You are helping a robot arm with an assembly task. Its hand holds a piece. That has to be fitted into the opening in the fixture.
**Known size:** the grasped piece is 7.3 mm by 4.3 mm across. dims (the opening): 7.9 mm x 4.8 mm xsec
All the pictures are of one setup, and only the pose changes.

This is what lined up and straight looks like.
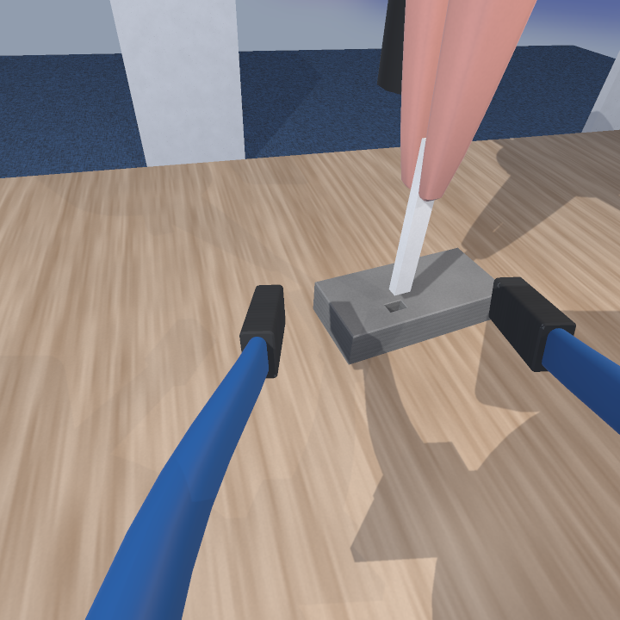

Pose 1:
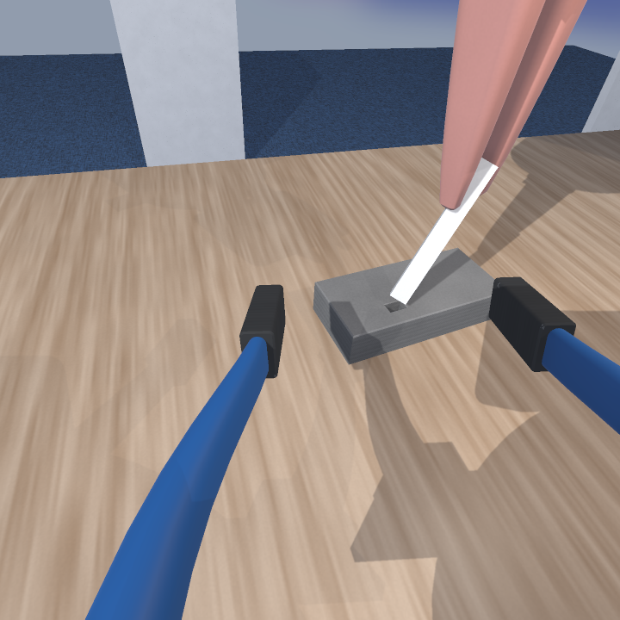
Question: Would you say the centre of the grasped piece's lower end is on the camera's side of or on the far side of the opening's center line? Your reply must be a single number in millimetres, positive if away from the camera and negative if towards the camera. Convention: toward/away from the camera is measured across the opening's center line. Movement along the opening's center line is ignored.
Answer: 0.2
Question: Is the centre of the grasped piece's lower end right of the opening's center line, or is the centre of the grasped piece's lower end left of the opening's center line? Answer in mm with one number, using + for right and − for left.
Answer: 0.0
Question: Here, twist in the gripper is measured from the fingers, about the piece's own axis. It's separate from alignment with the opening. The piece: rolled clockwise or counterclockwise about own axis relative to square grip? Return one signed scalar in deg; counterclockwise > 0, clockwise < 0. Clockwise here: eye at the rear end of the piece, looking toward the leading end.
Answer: 29
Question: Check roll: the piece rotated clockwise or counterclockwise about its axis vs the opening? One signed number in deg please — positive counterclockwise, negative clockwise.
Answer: -42
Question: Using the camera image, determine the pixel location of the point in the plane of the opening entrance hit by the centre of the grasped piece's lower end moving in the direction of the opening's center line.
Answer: [396, 305]
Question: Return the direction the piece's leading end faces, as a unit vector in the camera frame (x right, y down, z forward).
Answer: [-0.48, 0.82, 0.31]

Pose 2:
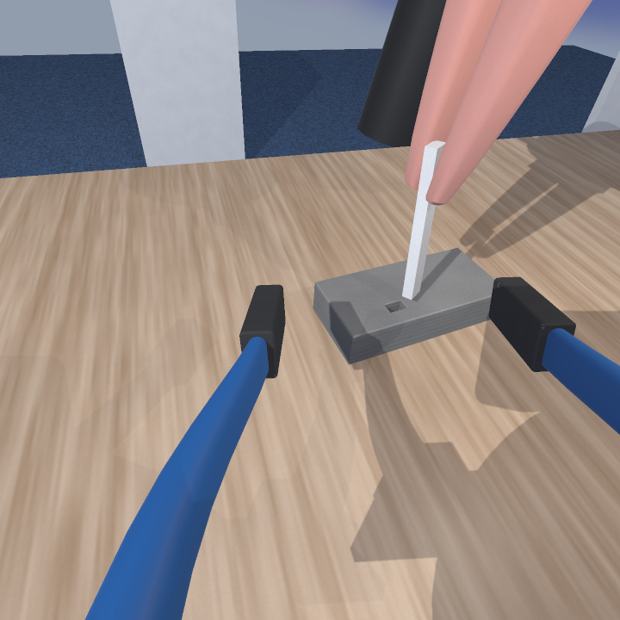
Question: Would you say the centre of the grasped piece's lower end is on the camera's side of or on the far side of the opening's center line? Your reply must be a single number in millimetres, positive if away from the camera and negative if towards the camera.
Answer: 4.1
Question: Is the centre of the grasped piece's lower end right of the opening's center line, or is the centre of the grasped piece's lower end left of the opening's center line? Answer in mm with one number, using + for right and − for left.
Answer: 4.7
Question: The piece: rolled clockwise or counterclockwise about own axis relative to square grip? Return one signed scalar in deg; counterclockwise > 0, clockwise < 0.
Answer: 29
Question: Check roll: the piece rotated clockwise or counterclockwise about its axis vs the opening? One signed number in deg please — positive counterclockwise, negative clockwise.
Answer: 29
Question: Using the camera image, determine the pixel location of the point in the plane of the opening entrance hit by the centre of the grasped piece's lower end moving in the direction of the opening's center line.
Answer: [408, 302]
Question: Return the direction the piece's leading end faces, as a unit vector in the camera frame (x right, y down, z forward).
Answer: [0.02, 0.77, 0.63]

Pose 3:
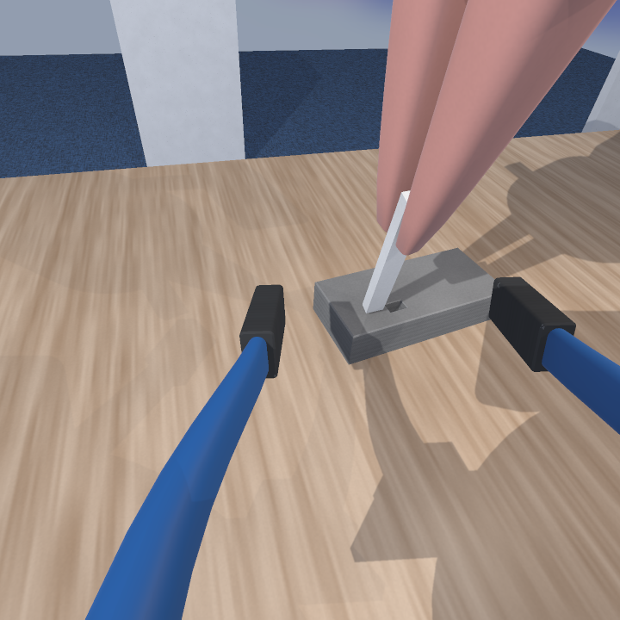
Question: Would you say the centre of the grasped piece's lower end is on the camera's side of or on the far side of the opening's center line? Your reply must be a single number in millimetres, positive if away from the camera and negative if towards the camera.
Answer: -7.2
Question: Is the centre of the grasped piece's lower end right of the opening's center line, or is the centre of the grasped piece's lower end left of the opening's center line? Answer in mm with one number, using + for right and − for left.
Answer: -9.0
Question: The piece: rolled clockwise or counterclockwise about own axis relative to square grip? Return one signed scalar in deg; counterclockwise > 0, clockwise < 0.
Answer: -10
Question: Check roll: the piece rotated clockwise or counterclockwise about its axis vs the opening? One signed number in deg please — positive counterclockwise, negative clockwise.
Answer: -5
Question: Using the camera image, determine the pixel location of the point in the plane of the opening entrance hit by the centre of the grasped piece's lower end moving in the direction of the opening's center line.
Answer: [371, 312]
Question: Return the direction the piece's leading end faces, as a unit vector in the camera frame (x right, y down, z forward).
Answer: [-0.08, 0.51, 0.85]

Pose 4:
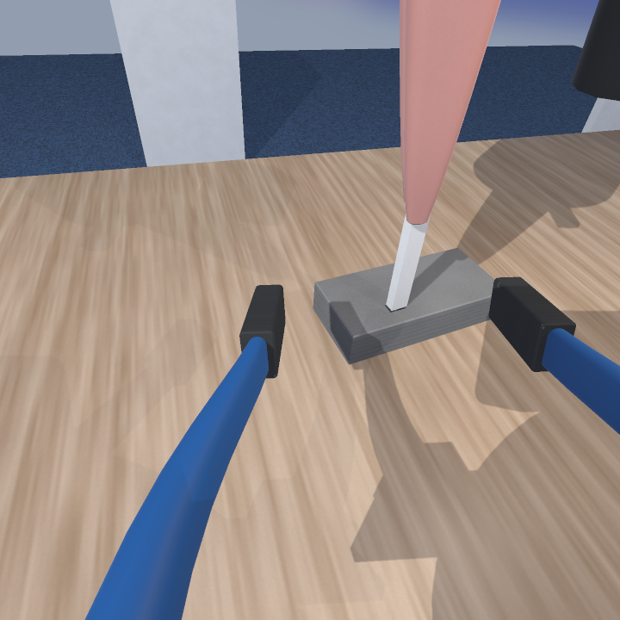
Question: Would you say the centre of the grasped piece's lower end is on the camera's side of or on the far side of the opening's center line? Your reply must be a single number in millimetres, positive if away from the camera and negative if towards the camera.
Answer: 0.2
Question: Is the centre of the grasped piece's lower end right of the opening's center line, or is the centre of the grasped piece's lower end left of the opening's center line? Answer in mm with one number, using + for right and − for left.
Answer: 0.2
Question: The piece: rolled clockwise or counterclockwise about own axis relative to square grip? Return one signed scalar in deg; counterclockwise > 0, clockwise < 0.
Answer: 30
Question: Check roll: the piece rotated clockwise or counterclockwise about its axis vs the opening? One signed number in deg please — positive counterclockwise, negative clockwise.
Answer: 2
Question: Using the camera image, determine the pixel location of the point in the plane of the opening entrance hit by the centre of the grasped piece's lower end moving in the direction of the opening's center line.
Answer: [396, 305]
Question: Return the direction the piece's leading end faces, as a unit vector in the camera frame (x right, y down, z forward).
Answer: [-0.04, 0.74, 0.67]

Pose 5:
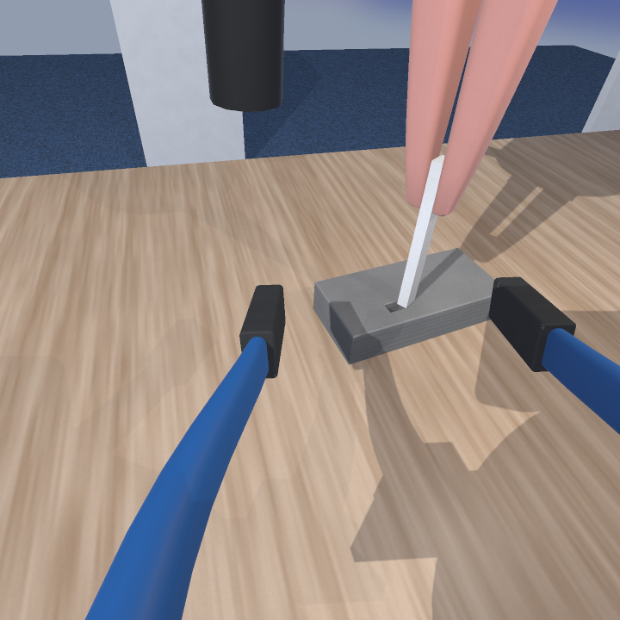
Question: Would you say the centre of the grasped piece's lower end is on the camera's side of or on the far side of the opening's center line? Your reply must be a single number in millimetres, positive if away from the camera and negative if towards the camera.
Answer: 3.6
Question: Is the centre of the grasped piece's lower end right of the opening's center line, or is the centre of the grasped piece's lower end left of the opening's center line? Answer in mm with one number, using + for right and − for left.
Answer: 3.6
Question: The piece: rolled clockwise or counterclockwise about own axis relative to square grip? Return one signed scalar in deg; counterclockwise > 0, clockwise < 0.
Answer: 0
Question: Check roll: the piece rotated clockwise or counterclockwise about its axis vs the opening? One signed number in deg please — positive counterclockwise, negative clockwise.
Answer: 28
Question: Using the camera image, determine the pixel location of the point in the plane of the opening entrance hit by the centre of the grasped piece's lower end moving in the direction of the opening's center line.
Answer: [405, 302]
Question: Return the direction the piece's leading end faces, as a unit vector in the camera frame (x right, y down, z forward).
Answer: [-0.05, 0.76, 0.65]

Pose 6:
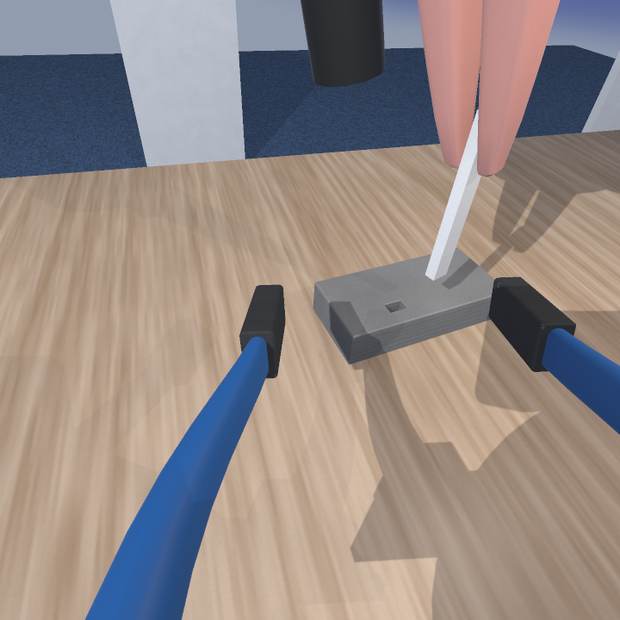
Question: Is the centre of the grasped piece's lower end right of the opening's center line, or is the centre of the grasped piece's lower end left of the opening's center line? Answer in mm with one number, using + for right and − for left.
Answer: 11.7
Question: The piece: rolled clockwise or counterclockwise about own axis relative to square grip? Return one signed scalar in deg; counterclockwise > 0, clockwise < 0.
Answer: -1
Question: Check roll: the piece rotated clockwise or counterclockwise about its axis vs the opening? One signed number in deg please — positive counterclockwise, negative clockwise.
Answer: 13
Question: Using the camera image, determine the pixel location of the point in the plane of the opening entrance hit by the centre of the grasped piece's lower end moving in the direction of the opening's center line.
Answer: [425, 308]
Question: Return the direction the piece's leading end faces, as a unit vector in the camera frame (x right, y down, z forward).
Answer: [-0.07, 0.74, 0.67]

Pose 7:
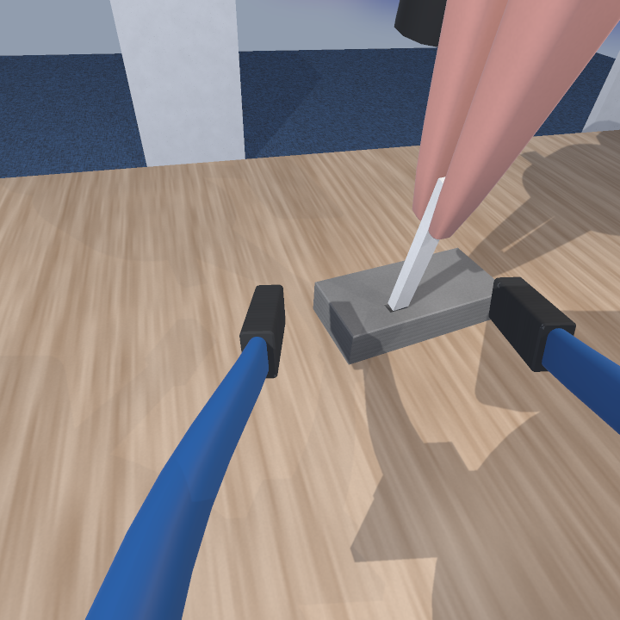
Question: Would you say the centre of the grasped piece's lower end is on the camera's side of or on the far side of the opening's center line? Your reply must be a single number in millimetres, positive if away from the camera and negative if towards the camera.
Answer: -1.2
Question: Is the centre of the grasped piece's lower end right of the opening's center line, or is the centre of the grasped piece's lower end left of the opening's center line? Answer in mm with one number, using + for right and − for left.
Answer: 0.7
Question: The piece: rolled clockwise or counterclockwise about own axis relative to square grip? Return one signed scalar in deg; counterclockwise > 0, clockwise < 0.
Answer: 3
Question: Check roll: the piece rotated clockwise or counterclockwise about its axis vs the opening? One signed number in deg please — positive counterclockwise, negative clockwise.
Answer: 1
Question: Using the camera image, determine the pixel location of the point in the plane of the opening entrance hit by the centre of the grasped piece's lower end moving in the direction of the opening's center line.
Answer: [397, 308]
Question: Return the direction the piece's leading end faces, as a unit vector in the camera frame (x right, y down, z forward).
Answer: [-0.11, 0.60, 0.79]
